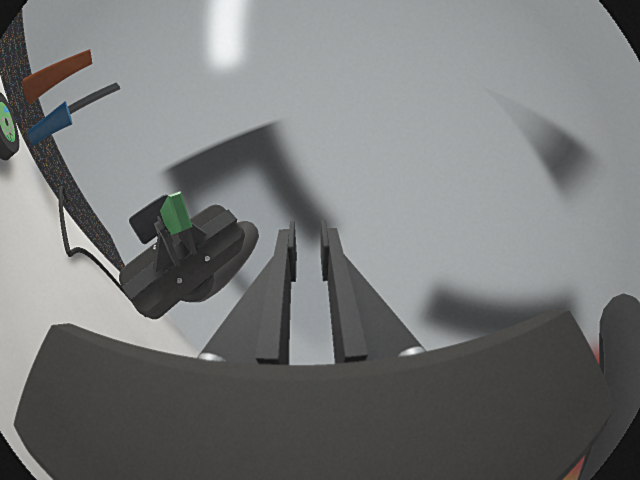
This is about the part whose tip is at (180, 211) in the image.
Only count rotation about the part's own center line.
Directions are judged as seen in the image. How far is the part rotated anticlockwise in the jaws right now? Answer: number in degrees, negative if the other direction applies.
-12.0
